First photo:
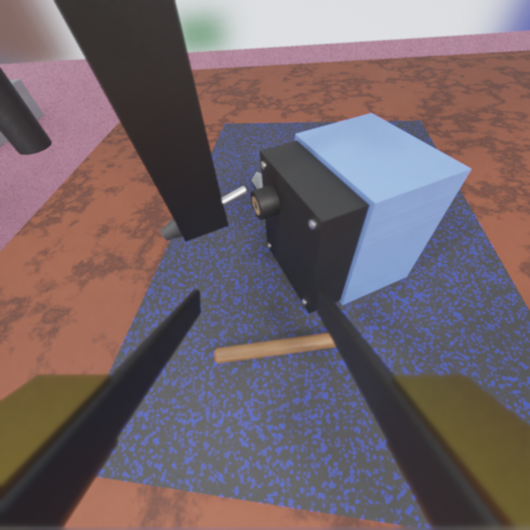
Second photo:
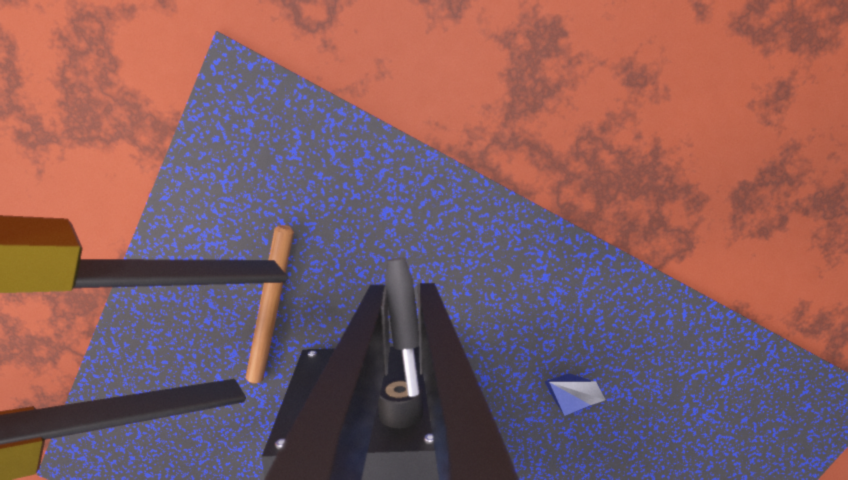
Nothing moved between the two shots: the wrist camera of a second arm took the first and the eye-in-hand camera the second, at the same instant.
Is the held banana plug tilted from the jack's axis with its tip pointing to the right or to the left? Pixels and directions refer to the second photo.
right
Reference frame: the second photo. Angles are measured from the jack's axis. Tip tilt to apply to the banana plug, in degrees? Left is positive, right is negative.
+5°
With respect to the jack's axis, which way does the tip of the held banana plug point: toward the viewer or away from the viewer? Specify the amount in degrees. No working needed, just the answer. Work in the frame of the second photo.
toward, 11 degrees
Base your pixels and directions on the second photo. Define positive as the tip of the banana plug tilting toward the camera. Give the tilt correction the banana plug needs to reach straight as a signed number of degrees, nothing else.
-11
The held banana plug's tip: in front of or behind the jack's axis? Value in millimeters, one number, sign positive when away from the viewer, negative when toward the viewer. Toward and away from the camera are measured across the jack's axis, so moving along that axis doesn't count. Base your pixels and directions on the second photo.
-8.5
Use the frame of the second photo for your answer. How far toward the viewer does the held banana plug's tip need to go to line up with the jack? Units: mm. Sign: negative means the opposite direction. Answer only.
-8.5
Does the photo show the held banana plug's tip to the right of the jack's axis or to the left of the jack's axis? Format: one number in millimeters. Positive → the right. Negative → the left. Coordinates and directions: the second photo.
4.8
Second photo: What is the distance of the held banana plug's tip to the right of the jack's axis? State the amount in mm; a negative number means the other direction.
4.8
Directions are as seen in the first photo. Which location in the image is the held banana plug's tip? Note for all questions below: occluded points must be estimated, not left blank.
[245, 189]
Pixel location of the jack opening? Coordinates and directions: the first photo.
[255, 205]
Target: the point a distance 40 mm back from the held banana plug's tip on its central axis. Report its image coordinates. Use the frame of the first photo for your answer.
[177, 227]
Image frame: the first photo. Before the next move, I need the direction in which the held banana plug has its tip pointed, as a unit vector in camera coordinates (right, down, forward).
[0.85, -0.52, 0.11]
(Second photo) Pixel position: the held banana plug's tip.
[413, 395]
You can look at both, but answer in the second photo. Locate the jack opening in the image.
[399, 389]
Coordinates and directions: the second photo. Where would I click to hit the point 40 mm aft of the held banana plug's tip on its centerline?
[399, 282]
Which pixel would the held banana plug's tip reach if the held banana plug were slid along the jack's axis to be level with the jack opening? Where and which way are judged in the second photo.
[413, 402]
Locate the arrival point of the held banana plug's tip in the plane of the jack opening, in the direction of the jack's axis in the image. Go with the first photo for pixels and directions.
[250, 187]
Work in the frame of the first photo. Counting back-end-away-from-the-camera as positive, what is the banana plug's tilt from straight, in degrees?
3 degrees
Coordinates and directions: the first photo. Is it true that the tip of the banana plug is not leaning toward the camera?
No
